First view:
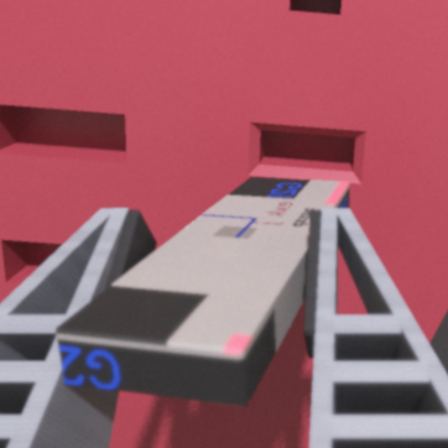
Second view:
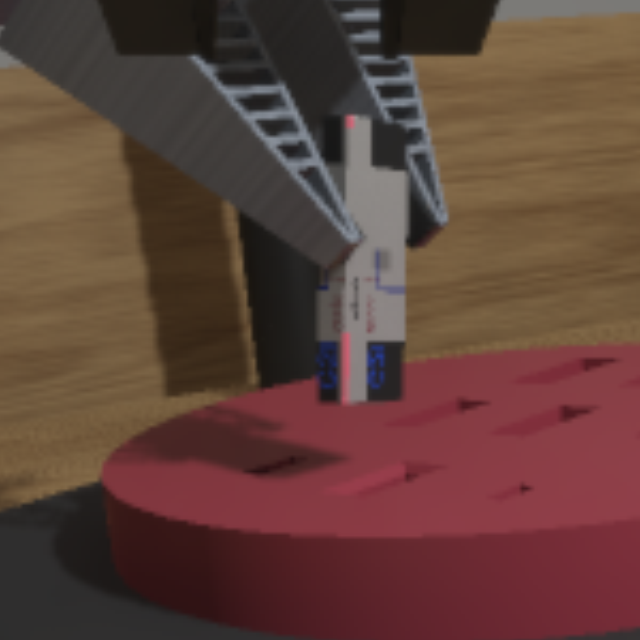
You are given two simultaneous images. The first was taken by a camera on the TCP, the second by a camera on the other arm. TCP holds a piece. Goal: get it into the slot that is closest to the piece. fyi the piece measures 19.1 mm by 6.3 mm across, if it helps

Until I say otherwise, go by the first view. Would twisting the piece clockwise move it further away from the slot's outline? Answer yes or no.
No
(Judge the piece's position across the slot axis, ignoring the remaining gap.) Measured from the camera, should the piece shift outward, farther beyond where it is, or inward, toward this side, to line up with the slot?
Inward
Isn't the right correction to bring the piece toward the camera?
Yes
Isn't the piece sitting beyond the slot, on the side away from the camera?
Yes
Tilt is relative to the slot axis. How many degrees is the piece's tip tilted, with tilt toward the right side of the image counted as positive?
10.2°
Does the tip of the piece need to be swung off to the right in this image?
No.
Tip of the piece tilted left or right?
Right
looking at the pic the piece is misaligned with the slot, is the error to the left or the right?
to the right
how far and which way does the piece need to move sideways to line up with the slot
1.1 mm left
